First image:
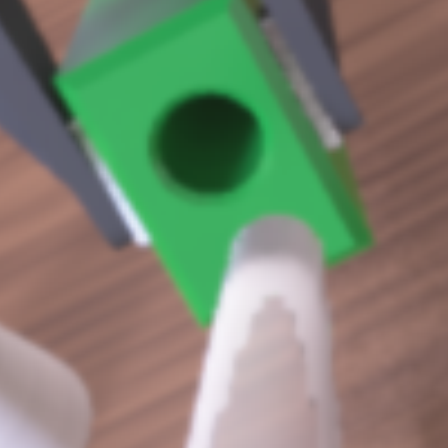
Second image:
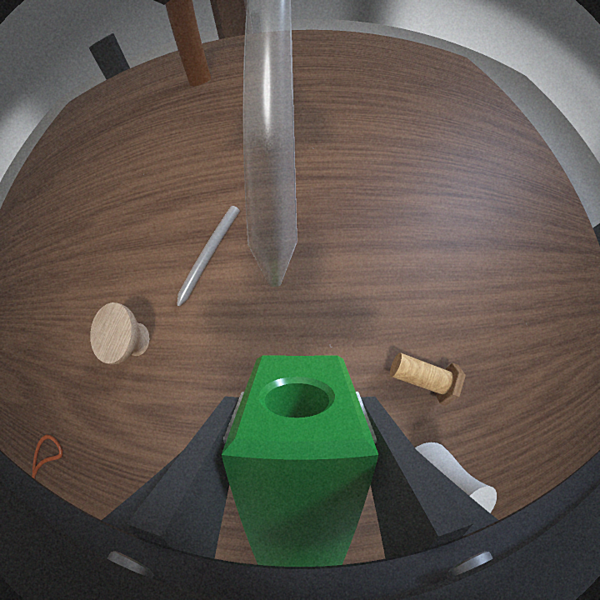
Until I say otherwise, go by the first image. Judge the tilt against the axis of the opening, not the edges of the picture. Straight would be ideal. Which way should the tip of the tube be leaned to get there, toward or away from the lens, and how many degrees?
Toward the lens, 9.7°

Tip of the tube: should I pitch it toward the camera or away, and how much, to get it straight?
Toward, 9.7°

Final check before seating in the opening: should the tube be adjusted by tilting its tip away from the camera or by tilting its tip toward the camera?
It should be adjusted by tilting its tip 9.7° toward the camera.

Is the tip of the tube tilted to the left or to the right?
The tip is tilted to the right.

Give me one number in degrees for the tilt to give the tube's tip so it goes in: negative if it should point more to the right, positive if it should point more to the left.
+2.9°

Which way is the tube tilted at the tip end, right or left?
Right

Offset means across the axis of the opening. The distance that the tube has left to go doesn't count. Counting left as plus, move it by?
7.1 mm

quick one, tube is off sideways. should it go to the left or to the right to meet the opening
to the left

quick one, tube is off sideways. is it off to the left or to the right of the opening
to the right

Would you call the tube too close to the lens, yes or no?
No
